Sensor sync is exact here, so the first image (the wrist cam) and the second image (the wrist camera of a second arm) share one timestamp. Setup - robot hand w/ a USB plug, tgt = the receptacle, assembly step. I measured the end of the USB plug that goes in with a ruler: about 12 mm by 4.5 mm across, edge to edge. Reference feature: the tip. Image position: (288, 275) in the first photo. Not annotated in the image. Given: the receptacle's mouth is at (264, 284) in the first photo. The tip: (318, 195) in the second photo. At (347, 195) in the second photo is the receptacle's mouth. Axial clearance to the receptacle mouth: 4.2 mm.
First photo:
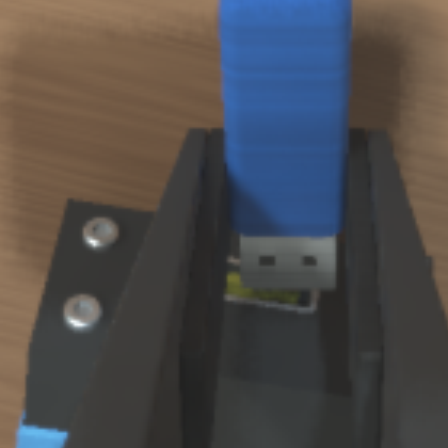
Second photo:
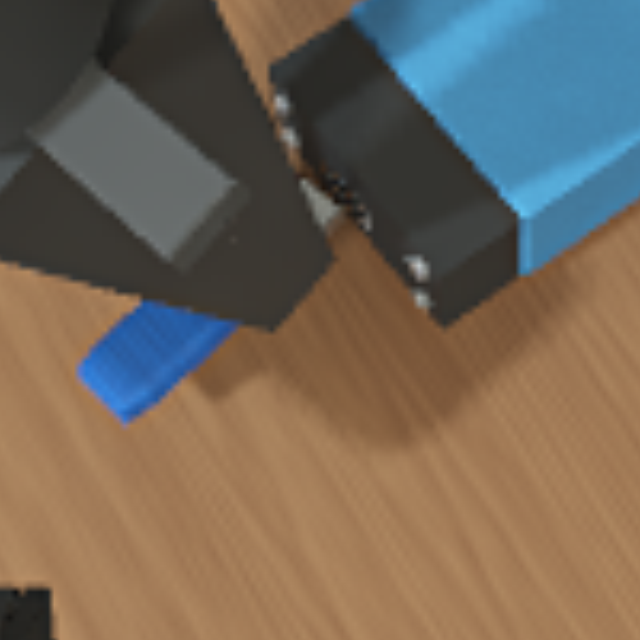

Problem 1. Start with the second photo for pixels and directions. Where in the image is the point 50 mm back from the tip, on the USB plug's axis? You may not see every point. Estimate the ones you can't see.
(110, 387)
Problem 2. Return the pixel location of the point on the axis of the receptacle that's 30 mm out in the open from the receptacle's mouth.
(207, 290)
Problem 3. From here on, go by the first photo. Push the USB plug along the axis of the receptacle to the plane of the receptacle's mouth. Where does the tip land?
(283, 295)
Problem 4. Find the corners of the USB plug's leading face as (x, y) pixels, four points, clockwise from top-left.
(242, 261), (335, 261), (335, 290), (240, 289)
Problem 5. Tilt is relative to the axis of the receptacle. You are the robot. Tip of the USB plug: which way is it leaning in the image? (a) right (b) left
a
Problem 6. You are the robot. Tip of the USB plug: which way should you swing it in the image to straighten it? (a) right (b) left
b
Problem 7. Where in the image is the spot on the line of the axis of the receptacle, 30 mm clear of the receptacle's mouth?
(302, 124)
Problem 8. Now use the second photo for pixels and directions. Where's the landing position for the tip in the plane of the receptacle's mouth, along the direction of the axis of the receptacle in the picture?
(338, 182)
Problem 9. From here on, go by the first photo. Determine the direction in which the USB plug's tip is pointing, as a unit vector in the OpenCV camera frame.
[0.01, 0.80, 0.59]
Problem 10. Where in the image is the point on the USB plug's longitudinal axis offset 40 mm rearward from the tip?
(285, 43)
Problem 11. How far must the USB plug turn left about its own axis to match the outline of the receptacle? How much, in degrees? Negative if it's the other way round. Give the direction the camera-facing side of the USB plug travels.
3.1
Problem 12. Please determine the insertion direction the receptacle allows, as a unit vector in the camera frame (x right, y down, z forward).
[-0.16, 0.79, 0.59]
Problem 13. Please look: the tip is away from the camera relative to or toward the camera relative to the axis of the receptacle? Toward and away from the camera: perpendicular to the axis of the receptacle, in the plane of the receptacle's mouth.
Toward
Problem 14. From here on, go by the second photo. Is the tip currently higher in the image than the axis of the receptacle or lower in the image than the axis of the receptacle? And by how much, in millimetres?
Higher, 3 mm
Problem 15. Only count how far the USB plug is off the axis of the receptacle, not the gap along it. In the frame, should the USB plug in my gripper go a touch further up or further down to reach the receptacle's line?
down
